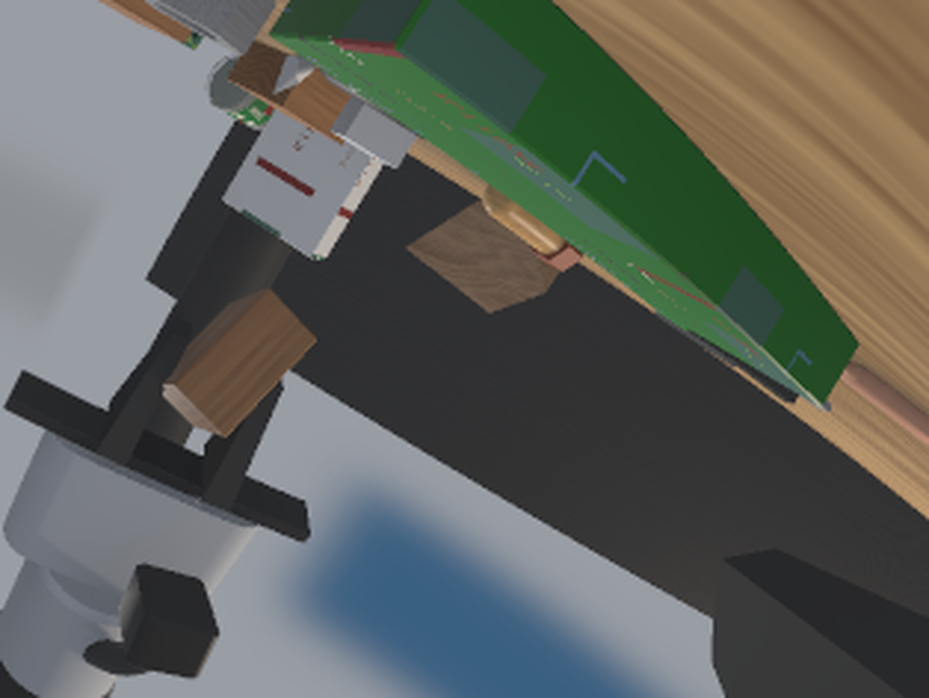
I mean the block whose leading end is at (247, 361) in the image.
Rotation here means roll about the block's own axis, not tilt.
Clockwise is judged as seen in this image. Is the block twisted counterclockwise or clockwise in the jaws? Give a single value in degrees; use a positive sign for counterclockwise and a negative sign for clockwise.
-19
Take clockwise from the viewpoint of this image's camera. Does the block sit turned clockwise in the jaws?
Yes
